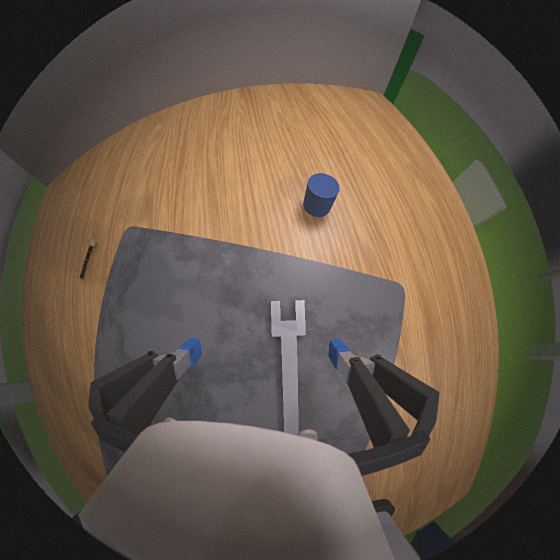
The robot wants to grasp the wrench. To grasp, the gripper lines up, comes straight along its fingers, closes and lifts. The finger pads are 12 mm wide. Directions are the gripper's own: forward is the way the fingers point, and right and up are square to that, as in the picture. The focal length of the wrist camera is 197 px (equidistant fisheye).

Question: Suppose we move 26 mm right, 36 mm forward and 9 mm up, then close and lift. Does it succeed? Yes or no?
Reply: No
